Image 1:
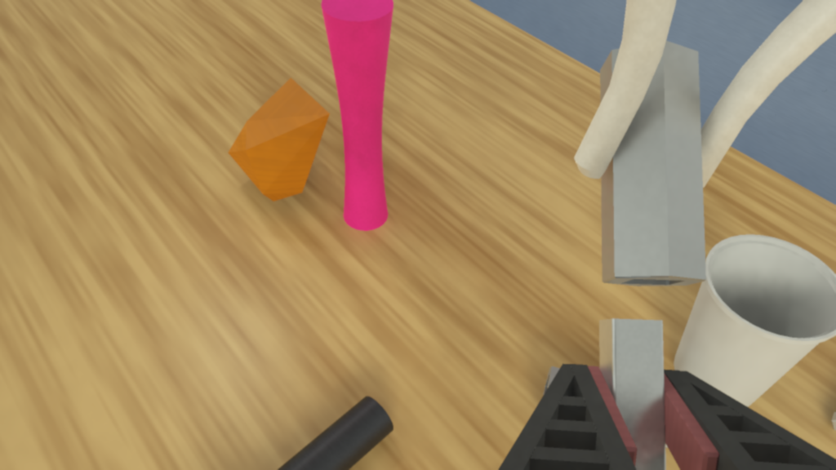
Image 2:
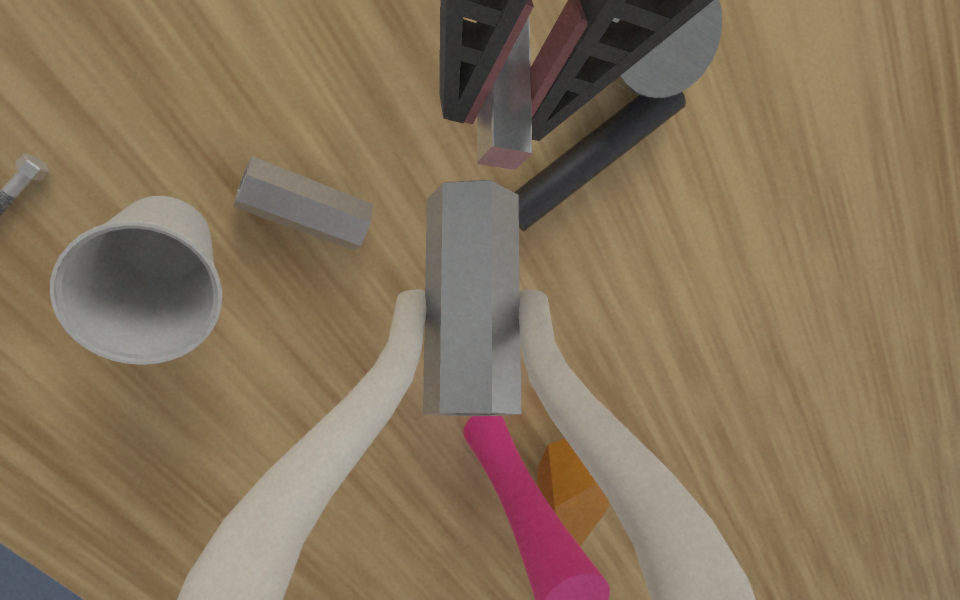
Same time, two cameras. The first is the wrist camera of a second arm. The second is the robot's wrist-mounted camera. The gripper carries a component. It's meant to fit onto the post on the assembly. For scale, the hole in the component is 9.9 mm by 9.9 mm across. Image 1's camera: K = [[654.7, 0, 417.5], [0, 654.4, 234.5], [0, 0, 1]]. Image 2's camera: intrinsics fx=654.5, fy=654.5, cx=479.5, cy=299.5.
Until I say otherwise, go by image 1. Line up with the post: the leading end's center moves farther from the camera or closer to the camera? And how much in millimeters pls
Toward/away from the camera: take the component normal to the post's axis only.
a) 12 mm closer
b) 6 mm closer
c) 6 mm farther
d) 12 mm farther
b
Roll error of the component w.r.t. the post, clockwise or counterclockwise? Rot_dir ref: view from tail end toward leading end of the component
clockwise
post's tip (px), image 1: [629, 320]
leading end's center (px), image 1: [652, 282]
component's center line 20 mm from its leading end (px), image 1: [649, 184]
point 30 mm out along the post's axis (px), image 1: [627, 168]
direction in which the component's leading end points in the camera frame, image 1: [-0.04, 0.99, -0.16]
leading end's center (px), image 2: [472, 195]
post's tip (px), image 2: [504, 158]
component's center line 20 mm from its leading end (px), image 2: [472, 285]
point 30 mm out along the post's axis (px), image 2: [505, 293]
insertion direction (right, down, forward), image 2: [0.00, -0.98, 0.21]
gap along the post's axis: 8 mm
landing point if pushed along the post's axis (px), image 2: [472, 161]
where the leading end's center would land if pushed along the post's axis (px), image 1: [652, 322]
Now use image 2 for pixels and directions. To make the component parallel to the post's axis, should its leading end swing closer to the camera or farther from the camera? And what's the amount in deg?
0.0 deg
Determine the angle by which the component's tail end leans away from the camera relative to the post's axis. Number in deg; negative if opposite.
0.0
